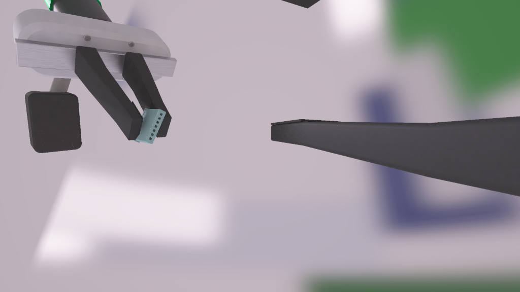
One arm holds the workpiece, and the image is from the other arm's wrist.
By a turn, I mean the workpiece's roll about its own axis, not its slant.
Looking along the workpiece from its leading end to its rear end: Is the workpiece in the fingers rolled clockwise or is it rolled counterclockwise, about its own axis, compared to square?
Clockwise

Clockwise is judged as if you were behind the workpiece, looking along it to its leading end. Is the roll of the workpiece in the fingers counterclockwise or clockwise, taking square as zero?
Counterclockwise
